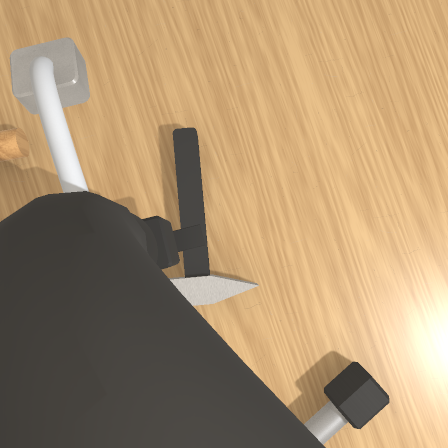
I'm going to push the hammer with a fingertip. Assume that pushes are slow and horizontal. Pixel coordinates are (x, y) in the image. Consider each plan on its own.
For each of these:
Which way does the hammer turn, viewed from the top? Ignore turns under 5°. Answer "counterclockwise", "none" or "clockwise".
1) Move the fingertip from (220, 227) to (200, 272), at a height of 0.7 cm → counterclockwise
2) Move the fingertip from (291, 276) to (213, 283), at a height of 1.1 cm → clockwise
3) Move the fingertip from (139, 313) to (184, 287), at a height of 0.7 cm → none
